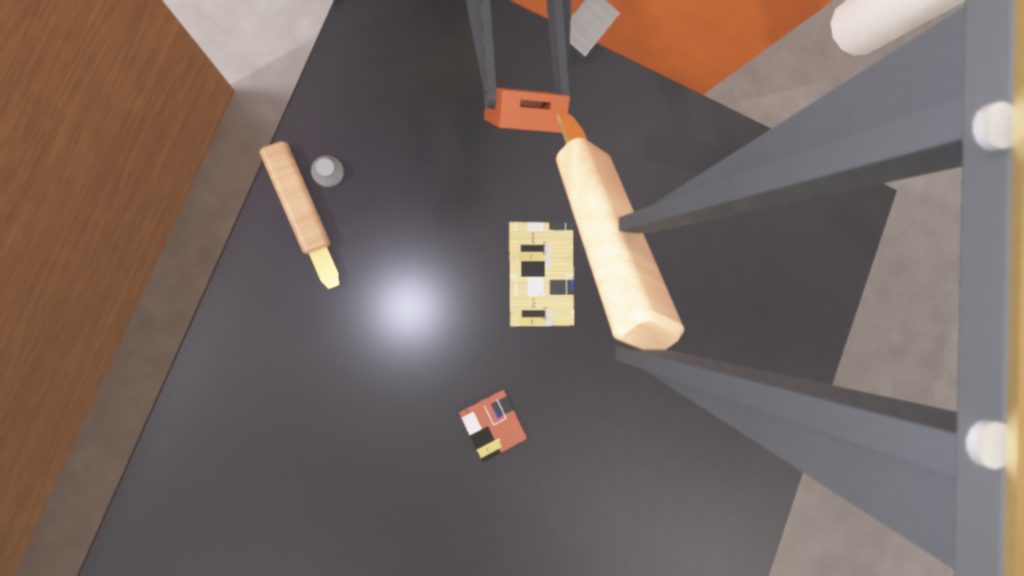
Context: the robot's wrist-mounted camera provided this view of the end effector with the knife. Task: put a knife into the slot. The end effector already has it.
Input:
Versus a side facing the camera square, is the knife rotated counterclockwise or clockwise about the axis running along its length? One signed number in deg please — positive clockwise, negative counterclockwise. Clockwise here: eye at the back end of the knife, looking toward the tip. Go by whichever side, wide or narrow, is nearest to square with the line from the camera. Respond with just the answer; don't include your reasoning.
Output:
-29
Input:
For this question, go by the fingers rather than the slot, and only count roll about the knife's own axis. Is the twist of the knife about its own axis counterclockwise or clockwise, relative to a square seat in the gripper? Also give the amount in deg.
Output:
clockwise, 27°
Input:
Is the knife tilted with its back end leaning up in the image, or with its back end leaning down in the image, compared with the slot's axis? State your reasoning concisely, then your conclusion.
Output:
Tip at (566,113)
50 mm back along its center line: (595,189)
If it were straight, that would be at (608,124)
The difference has a component of 67.8 px down in the image
At about 2.94 px/mm, that's 67.8 / 2.94 = 23.1 mm
Its back end leans asin(23.1 / 50) = 28° that way, so its tip points up in the image
So: down
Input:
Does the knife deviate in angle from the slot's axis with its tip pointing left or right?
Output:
right
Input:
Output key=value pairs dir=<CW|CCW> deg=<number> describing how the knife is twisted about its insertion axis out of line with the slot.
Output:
dir=CW deg=28
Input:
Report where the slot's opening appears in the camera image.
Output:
(535,104)
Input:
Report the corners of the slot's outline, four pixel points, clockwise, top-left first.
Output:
(520,99), (551,102), (550,109), (519,106)
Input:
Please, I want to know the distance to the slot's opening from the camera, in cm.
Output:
30.5 cm
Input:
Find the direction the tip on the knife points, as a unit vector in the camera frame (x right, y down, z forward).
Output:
[-0.15, -0.74, 0.65]
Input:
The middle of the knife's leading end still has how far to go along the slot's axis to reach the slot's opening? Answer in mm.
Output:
Hard to tell when looking along the axis: roughly 39 to 70 mm. A look from the side would help.
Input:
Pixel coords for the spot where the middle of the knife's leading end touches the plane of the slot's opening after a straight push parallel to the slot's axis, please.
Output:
(535,105)
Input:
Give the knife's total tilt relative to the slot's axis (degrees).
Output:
27°
